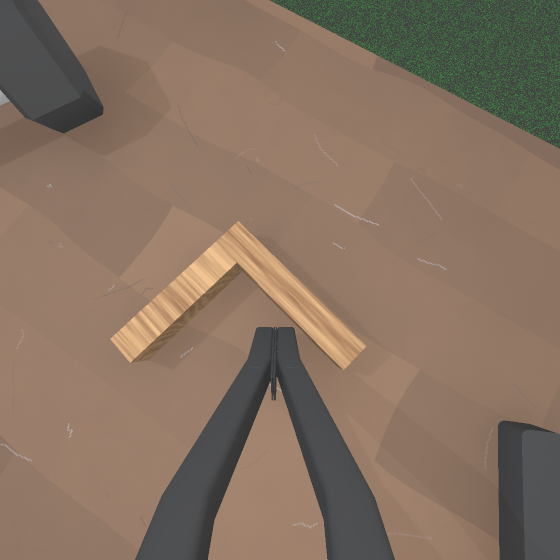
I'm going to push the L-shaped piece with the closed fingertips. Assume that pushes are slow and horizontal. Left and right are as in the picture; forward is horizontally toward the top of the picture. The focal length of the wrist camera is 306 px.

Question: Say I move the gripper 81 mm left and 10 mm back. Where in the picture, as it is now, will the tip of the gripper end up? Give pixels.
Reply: (119, 357)

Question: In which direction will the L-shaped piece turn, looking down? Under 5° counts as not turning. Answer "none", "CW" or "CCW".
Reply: CW
